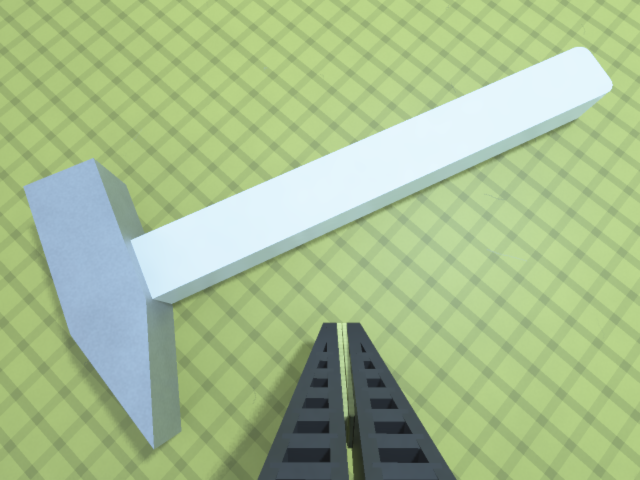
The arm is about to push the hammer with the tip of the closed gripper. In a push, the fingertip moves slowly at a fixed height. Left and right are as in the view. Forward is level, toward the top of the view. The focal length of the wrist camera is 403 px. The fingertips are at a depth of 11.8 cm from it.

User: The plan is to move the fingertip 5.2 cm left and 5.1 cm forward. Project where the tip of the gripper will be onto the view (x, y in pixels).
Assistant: (176, 175)

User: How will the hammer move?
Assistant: It slides, and turns counterclockwise by about 50° (seen from above).

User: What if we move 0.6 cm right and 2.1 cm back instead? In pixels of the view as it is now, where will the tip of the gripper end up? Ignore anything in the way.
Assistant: (363, 412)

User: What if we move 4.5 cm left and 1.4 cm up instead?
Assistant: (171, 337)
